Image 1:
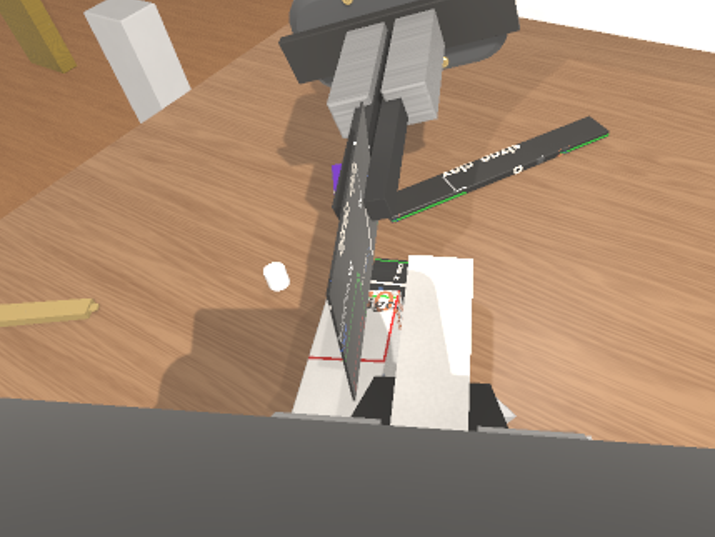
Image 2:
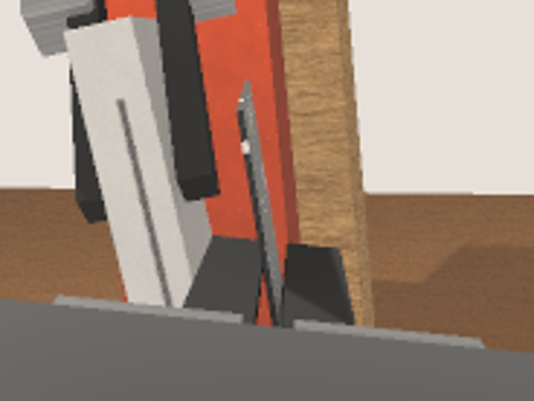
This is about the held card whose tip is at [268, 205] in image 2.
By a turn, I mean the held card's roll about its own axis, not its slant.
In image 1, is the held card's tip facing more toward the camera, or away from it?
Toward
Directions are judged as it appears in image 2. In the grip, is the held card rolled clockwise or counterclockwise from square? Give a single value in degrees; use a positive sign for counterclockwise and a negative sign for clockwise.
15
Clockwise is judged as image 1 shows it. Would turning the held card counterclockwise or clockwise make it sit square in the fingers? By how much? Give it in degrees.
Counterclockwise, 15 deg
